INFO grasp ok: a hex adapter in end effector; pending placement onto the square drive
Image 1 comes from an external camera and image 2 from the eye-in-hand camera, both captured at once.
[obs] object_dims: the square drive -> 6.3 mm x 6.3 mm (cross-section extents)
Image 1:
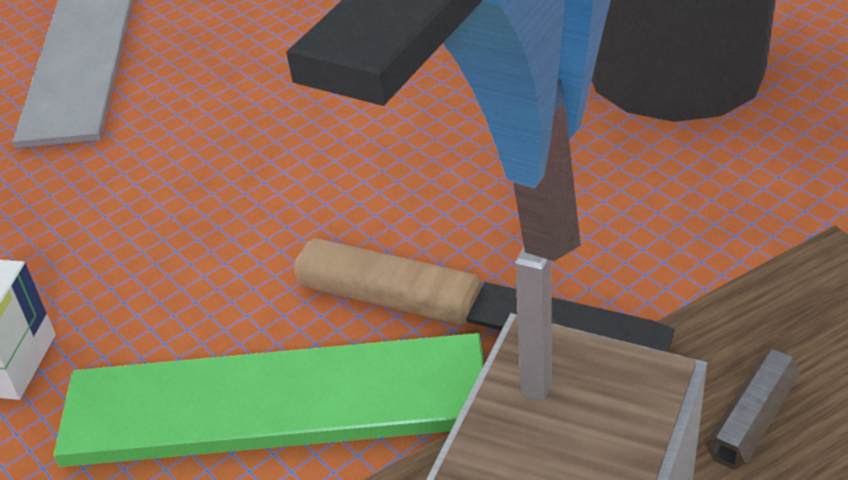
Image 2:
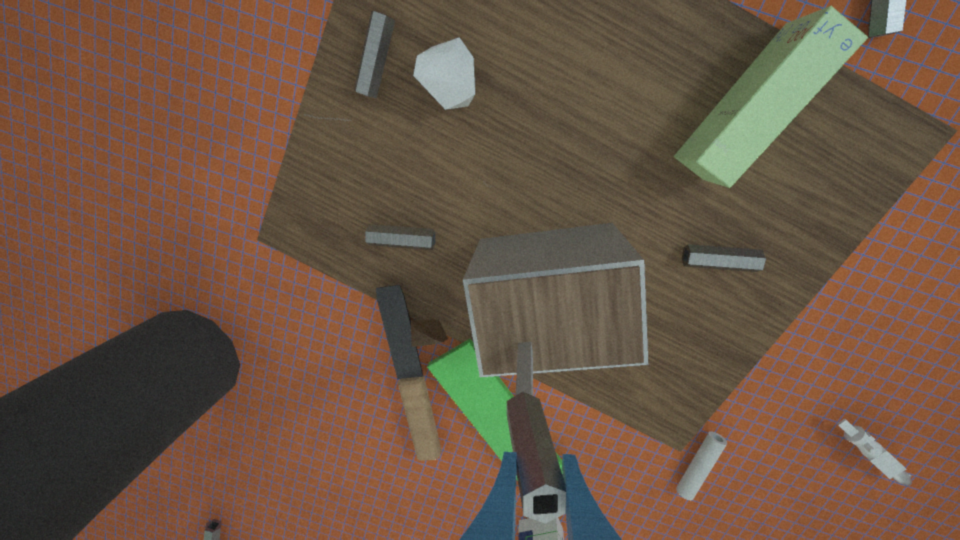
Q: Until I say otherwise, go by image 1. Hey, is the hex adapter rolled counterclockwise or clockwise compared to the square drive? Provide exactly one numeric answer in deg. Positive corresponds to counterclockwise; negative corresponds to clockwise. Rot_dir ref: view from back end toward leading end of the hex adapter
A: -6
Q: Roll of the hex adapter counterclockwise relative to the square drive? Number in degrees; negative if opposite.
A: -6
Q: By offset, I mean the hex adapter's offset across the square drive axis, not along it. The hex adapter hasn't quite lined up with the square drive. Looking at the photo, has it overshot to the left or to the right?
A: It has overshot to the right.
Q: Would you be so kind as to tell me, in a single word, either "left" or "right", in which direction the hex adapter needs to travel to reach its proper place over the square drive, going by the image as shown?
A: left
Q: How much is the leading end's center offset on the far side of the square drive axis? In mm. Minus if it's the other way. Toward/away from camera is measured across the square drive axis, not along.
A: -1.5
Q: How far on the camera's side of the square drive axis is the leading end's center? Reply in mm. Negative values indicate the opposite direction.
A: 1.5
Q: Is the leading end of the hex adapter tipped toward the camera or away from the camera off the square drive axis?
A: Away
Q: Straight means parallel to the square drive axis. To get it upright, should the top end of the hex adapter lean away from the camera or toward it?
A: away
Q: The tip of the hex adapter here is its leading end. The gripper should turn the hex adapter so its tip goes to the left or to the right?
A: So the tip goes to the left.
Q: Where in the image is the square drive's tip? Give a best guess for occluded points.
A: (533, 254)
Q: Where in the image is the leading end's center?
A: (551, 237)
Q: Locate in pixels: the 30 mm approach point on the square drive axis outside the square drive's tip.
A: (530, 146)
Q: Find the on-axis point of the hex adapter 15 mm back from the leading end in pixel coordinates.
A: (544, 191)
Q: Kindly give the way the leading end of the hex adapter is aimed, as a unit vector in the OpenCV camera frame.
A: [0.16, 0.64, 0.75]
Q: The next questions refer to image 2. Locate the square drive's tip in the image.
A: (524, 406)
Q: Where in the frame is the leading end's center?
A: (523, 407)
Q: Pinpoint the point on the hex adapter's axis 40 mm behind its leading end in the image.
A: (544, 498)
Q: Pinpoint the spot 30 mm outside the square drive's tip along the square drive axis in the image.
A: (523, 465)
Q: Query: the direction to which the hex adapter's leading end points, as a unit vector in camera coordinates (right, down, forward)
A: [-0.05, -0.33, 0.94]
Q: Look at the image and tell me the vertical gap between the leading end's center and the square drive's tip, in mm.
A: 6.2 mm
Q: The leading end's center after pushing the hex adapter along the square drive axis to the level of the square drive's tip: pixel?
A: (523, 397)
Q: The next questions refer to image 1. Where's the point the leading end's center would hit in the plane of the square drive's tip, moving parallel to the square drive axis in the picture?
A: (551, 258)
